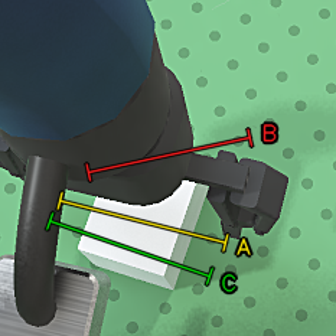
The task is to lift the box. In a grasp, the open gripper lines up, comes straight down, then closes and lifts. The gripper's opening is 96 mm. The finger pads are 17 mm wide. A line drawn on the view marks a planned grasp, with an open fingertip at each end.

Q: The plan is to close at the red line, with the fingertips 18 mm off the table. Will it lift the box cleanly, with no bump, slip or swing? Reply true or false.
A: false
